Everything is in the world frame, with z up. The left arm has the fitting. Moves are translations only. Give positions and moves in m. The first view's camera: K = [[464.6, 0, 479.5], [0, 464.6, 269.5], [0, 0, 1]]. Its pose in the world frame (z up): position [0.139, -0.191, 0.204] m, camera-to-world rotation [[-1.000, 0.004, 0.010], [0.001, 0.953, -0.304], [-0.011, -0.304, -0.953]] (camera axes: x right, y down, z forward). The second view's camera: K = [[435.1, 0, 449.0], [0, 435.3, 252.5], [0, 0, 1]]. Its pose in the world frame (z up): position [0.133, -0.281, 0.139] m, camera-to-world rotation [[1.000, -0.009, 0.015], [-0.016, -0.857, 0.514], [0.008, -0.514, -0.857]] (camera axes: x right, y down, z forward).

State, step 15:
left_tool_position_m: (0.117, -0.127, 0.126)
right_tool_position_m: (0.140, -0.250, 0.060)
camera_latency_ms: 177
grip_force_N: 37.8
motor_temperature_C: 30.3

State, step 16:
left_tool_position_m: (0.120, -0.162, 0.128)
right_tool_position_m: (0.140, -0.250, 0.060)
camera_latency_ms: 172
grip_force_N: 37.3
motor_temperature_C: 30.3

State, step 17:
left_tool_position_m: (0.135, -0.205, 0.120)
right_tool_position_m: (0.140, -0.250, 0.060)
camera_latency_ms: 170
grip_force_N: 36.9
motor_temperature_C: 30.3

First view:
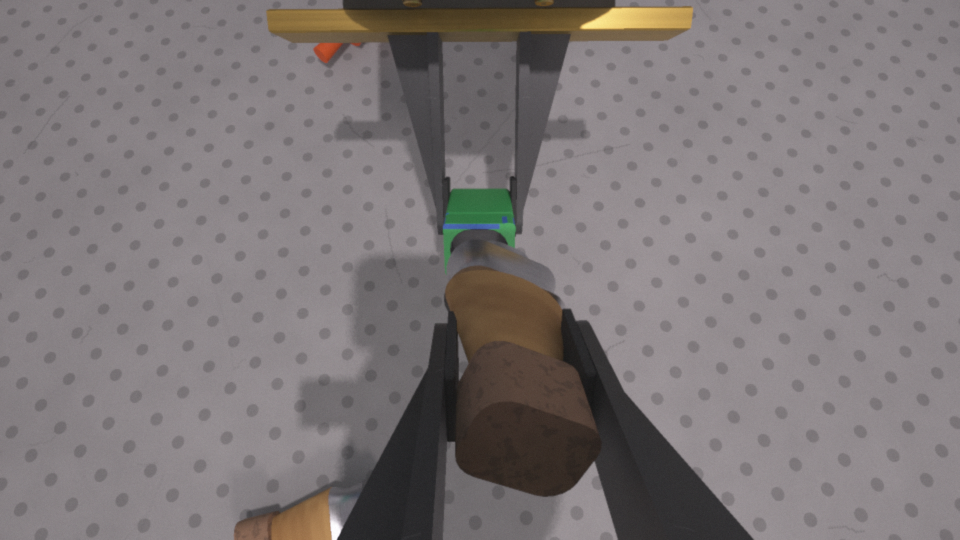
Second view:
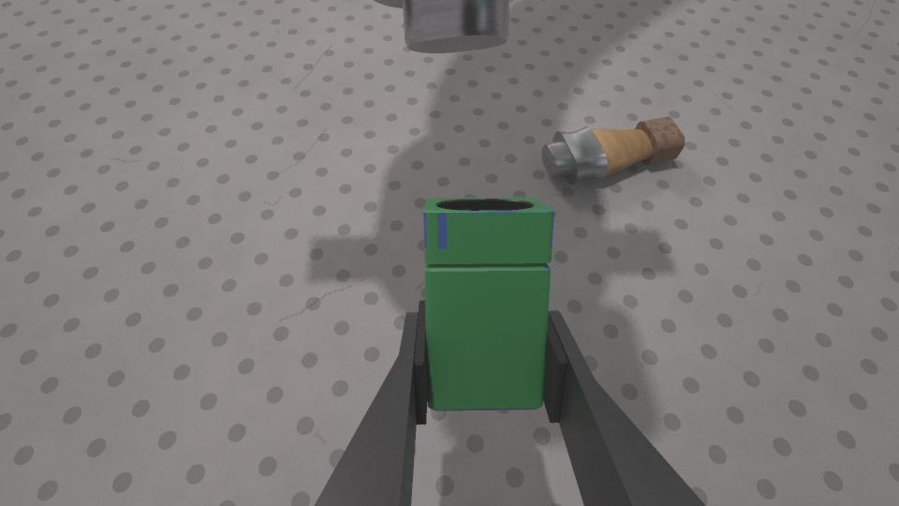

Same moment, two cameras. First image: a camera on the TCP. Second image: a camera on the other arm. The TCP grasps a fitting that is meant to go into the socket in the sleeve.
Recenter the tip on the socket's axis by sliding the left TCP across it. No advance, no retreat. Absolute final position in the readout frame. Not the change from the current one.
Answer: (0.140, -0.200, 0.115)
